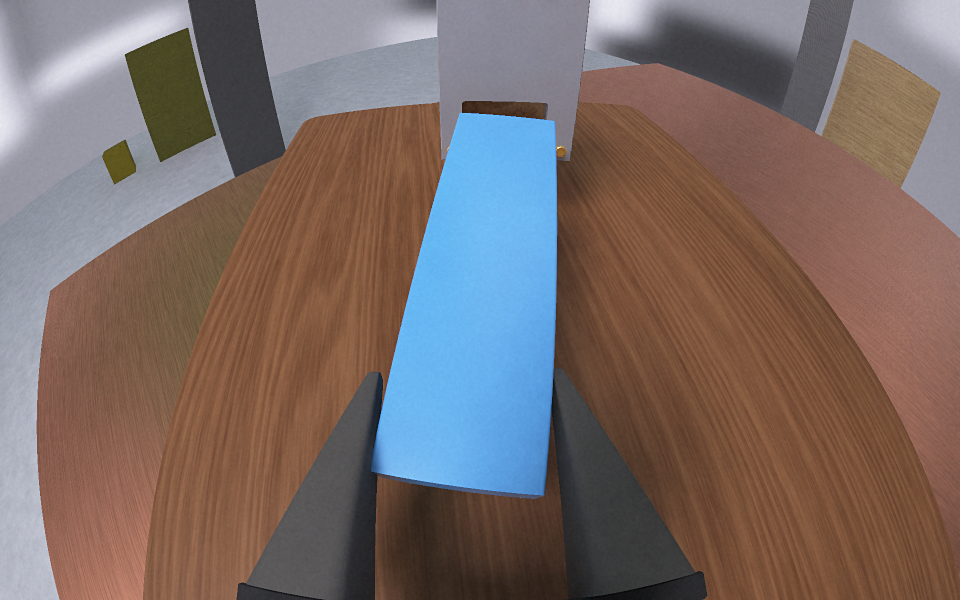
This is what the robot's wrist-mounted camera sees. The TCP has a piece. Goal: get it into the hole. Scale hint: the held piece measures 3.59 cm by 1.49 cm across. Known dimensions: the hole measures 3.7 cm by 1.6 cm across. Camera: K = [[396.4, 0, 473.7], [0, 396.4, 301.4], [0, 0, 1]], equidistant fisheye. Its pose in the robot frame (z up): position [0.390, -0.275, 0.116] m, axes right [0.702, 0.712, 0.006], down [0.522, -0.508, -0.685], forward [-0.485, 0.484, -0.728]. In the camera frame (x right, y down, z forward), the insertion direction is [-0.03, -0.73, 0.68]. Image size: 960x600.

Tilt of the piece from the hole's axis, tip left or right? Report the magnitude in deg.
12° right

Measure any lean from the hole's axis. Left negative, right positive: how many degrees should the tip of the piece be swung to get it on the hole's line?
-12°

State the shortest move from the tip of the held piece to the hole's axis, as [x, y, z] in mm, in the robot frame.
[1.1, 1.2, -2.5]

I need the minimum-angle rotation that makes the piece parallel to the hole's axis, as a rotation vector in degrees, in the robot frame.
[-8, -9, 9]

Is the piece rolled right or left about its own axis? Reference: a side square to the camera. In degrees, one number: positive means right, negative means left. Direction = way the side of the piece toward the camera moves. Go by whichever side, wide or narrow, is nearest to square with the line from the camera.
-3

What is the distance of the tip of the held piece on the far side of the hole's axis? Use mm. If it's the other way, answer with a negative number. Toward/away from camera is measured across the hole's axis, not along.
-2.9

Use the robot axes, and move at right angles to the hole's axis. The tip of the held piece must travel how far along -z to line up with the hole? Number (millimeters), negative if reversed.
2.5

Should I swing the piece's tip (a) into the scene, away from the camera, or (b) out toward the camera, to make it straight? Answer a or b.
a

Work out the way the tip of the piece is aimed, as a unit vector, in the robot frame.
[-0.60, 0.77, 0.21]

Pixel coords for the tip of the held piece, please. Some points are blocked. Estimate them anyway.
(506, 132)

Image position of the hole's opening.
(504, 118)

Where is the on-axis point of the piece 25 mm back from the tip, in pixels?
(500, 172)

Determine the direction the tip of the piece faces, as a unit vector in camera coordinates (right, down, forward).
[0.13, -0.85, 0.51]

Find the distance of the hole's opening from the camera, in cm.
17.7 cm

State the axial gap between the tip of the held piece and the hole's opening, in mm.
22.1

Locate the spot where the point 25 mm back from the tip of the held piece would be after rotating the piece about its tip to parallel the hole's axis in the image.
(513, 160)

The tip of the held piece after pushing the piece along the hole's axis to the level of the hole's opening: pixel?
(501, 113)
